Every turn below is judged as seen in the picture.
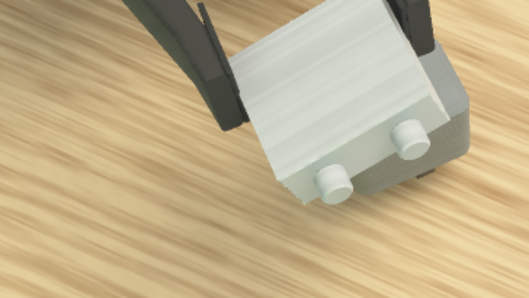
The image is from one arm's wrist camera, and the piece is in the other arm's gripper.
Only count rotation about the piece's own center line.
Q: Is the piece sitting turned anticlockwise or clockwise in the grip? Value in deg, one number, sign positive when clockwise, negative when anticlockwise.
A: -16
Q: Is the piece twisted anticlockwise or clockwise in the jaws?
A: Anticlockwise
